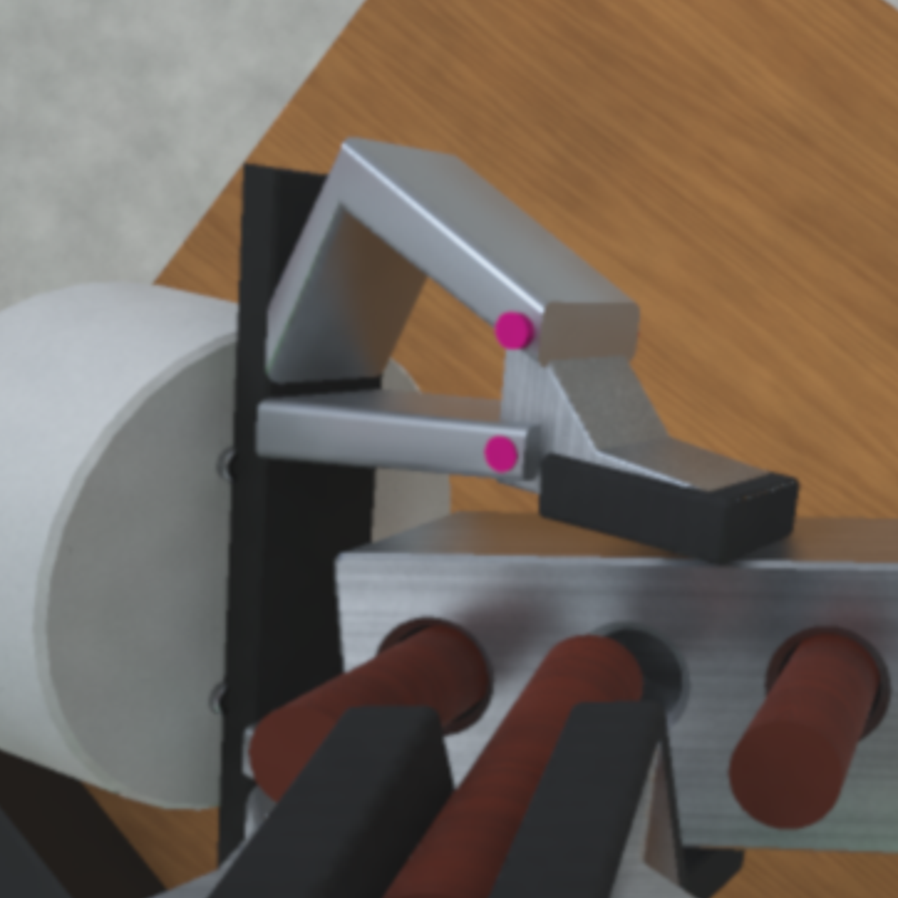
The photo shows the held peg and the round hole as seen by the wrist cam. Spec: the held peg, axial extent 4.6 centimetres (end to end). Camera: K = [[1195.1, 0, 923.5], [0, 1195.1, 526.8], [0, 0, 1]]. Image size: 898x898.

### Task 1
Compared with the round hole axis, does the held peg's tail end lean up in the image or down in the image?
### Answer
Down
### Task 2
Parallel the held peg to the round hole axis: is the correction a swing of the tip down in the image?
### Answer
Yes
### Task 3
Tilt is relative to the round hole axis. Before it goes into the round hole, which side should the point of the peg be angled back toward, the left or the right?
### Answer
It should be angled back toward the right.
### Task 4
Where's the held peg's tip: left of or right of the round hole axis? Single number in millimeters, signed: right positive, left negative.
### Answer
0.4
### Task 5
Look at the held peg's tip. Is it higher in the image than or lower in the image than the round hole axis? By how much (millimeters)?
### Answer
Higher, 4.5 mm
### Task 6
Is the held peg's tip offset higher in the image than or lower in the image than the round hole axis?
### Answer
Higher
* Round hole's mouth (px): x=628, y=682
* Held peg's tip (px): x=591, y=681
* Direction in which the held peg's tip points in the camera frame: [-0.02, -0.32, 0.95]
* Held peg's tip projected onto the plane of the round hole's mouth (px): x=630, y=647
